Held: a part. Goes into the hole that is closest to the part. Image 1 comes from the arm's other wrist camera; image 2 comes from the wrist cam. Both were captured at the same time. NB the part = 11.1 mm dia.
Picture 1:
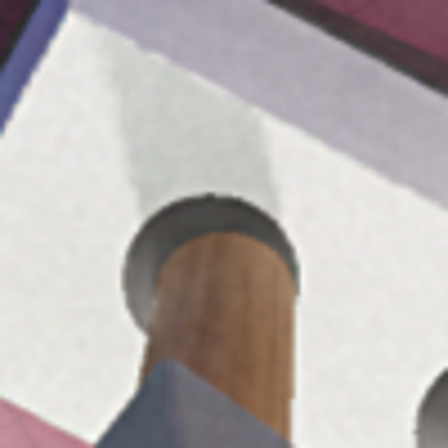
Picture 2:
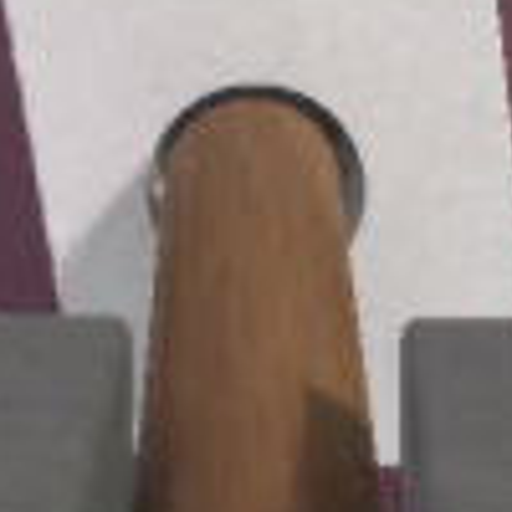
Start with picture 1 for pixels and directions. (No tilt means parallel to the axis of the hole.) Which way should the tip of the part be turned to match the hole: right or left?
Left

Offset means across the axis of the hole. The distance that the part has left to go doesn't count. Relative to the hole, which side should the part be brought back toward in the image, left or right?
Left

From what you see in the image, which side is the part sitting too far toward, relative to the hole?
The right

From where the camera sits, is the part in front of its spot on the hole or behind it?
behind

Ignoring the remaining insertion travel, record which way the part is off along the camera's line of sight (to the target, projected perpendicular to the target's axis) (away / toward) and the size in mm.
Away, 0.7 mm
